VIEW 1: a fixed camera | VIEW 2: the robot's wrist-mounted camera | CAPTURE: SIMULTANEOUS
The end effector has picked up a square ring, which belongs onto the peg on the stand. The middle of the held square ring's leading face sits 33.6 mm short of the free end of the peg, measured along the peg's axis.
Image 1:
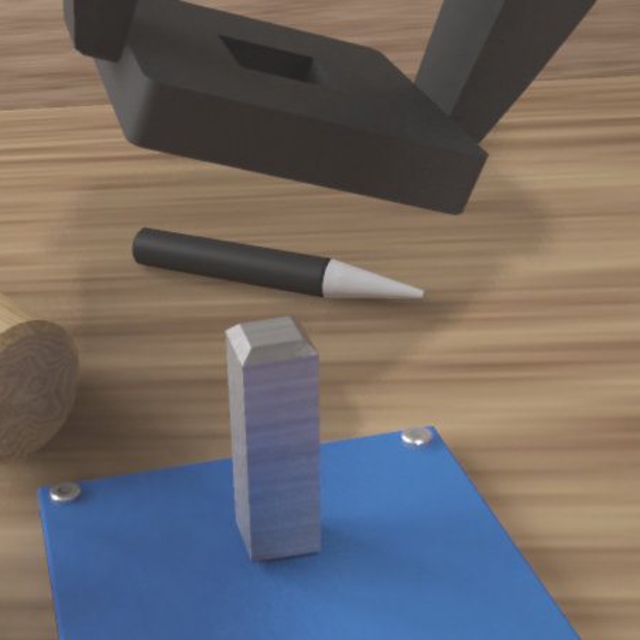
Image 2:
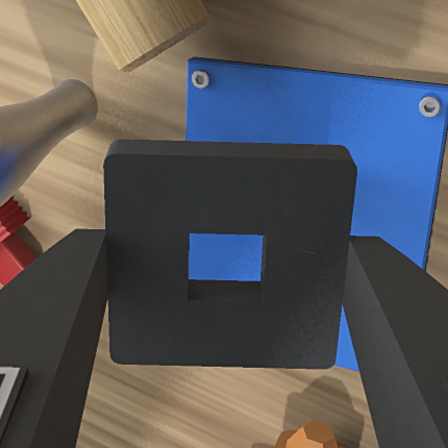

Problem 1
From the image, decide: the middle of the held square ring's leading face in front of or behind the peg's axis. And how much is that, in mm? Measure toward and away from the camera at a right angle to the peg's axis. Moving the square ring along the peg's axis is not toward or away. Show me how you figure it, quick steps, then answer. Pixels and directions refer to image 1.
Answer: Image 1: leading end at (259, 119), peg at (270, 331)
Image 2: leading end at (225, 248), peg at (265, 218)
Let g be the gap along the axis, d the offset away from image 1's camera, and s the offset to the right in image 1
s ≈ -0.6 mm
In image 1 it looks 32.4 mm out along the axis: 0.88 g + 0.47 d = 32.4
In image 2 it looks 10.8 mm out along the axis: 0.46 g - 0.84 d - 0.29 s = 10.8
Solving: g = 33.7 mm, d = 5.8 mm
=> Behind, 5.8 mm
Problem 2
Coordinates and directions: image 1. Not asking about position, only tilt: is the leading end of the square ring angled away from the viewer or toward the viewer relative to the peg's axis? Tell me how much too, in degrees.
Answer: Toward, 3°
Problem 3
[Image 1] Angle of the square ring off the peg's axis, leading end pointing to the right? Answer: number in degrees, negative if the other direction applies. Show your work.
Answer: Leading end at (259, 119)
10 mm back along its center line: (281, 55)
If it were straight, that would be at (257, 53)
The difference has a component of 24.4 px to the right
At about 6.83 px/mm, that's 24.4 / 6.83 = 3.6 mm
Its rear end leans asin(3.6 / 10) = 21° that way, so its leading end points to the left
=> -21
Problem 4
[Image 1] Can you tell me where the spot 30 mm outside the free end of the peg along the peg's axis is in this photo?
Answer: (264, 155)
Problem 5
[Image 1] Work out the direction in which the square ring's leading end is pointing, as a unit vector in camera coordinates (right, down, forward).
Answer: [-0.25, 0.82, 0.51]
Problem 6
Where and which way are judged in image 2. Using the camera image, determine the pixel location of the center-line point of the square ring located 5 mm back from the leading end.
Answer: (226, 259)
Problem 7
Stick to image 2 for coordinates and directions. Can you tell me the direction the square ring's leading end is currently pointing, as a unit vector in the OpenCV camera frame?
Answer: [0.01, -0.39, 0.92]
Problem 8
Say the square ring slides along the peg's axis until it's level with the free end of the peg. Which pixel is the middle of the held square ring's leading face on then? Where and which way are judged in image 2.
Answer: (269, 198)
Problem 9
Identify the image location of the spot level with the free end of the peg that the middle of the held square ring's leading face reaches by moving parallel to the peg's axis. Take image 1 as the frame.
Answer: (266, 315)
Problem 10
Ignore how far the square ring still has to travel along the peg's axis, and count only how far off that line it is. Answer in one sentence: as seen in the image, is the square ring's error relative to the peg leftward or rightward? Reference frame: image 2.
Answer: Its error is rightward.
